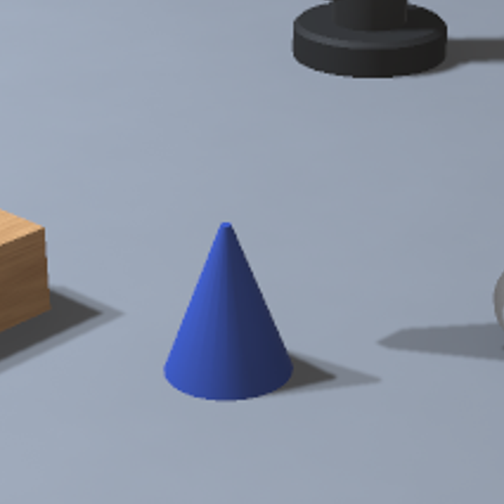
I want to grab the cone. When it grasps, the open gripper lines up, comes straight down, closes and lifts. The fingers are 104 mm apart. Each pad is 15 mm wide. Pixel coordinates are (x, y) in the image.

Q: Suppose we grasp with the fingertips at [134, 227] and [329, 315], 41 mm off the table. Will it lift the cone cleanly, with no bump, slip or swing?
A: Yes
